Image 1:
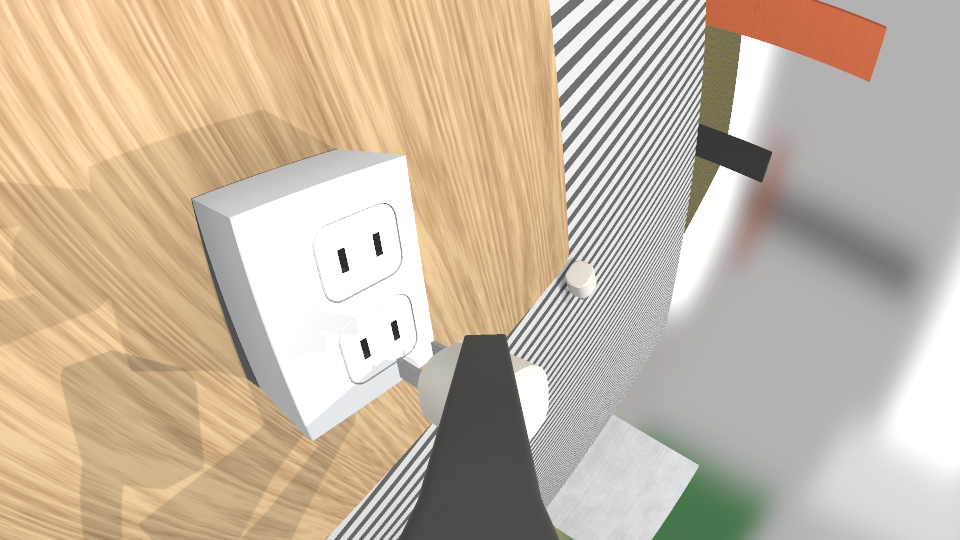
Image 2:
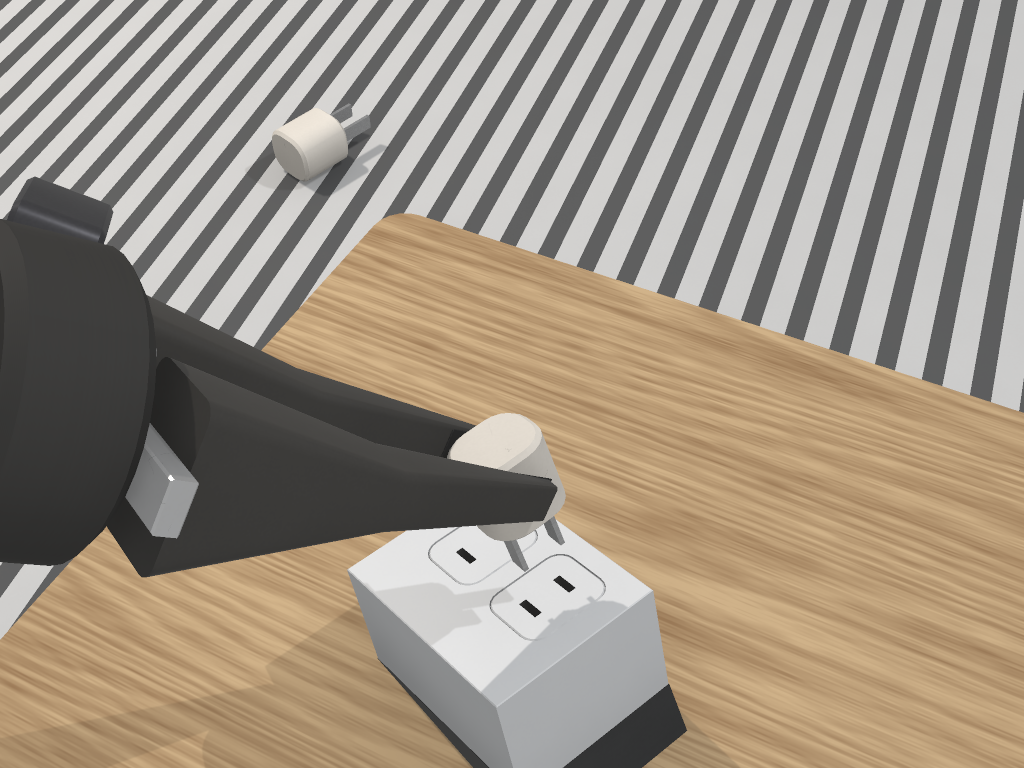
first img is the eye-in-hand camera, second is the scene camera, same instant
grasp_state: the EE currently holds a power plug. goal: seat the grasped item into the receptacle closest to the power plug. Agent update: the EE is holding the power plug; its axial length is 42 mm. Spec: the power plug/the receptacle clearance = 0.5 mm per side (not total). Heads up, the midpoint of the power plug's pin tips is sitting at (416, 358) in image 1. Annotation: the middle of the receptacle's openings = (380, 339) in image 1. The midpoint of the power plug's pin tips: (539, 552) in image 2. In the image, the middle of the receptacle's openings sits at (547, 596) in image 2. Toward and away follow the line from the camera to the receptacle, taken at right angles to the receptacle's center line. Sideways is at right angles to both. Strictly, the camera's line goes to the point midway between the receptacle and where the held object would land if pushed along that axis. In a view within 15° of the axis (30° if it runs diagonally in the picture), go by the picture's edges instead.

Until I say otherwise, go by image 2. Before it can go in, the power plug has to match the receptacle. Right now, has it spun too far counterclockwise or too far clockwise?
clockwise
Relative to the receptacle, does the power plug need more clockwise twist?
No.
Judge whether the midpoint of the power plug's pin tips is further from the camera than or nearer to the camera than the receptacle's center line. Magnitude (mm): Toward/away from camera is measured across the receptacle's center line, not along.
0.2 mm further
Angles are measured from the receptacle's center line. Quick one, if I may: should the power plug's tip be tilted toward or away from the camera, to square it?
Away
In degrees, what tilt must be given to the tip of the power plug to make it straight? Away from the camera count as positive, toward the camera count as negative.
+1.6°
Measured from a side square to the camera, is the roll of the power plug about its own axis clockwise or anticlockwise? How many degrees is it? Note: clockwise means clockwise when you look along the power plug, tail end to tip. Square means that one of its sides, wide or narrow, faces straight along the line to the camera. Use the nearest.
18.8° anticlockwise
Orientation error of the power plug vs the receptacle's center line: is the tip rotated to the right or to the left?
Right
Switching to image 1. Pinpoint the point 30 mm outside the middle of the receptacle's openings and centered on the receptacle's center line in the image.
(446, 375)
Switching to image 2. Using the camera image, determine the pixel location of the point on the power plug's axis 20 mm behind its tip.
(517, 501)
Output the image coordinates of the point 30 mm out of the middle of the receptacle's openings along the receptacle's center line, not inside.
(530, 520)
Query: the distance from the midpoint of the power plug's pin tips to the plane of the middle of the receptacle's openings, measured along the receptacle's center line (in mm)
17.1
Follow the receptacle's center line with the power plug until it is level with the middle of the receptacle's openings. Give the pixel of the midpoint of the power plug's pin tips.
(548, 595)
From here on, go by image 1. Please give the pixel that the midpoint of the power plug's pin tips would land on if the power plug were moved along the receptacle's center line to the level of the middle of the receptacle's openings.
(382, 338)
